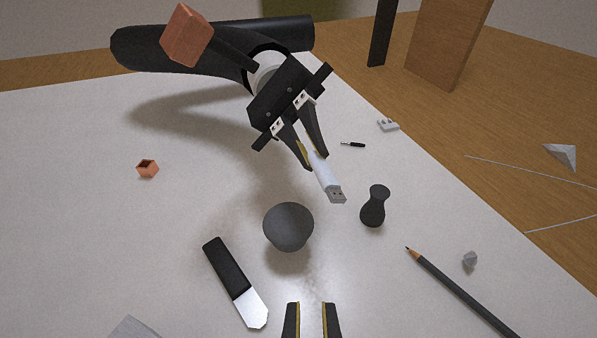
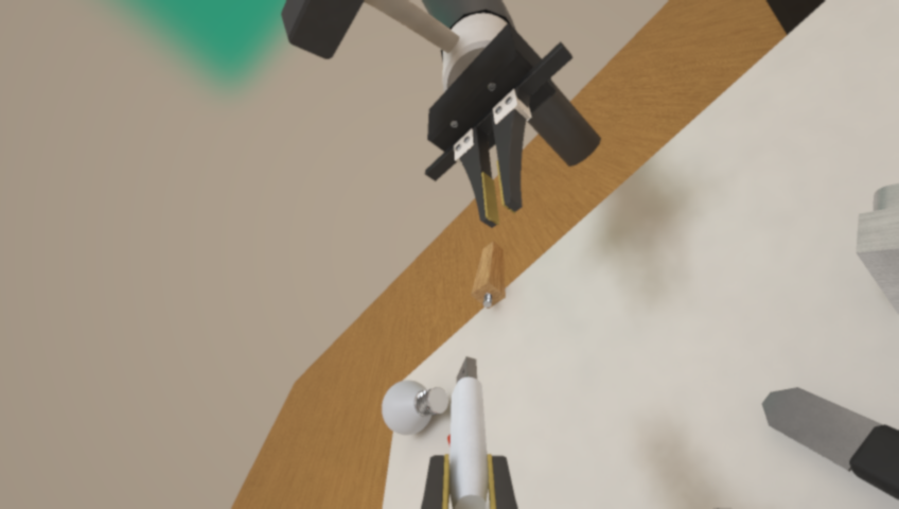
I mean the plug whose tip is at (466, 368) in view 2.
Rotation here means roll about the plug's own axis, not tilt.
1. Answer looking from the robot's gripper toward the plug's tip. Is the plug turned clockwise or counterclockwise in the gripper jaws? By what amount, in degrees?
Clockwise, 21°
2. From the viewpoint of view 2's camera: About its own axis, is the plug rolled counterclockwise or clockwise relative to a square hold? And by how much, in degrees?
Clockwise, 21°
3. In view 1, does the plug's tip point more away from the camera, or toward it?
Toward
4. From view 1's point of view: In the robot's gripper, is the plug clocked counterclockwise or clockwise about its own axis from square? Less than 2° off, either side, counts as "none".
Counterclockwise
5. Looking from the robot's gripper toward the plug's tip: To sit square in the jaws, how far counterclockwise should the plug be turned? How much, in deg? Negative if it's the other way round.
21
